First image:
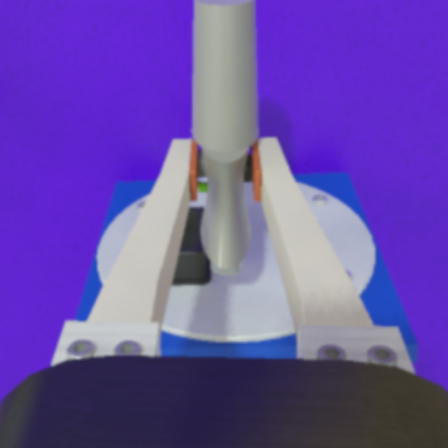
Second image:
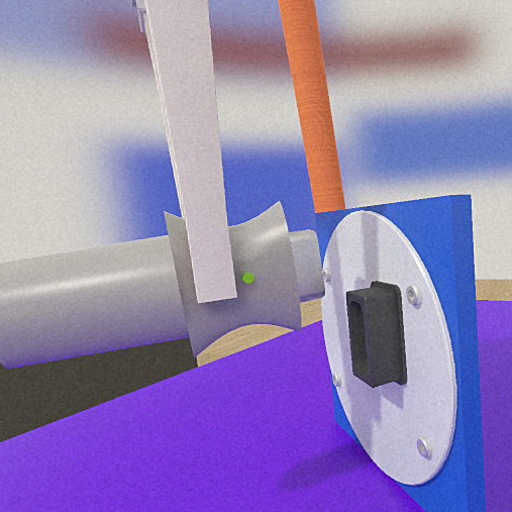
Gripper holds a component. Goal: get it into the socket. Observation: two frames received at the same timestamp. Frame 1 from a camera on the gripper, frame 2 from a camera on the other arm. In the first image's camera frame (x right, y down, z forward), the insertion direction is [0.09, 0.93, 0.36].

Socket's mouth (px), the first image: (182, 228)
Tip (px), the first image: (225, 254)
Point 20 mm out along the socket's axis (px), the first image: (178, 180)
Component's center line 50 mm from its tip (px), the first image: (225, 108)
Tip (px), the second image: (317, 263)
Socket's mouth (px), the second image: (358, 338)
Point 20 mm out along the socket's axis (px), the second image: (299, 352)
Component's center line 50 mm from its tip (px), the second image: (151, 291)
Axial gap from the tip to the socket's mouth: 6.0 mm
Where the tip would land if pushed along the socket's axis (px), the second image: (333, 261)
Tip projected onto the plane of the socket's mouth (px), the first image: (226, 269)
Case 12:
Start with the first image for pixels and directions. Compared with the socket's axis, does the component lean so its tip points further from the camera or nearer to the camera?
Nearer
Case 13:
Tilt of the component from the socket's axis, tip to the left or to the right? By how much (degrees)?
Left, 3°
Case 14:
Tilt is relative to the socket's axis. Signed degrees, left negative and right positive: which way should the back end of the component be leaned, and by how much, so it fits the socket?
-3°
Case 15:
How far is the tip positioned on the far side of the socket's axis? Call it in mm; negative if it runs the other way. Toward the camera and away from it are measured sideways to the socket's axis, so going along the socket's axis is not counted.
-26.1
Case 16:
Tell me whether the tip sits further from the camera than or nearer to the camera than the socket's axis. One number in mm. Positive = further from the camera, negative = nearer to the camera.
-26.1
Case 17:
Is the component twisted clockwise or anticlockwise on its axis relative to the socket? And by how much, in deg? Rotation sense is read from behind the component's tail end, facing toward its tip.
0°
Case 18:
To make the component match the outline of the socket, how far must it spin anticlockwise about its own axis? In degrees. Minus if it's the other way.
0
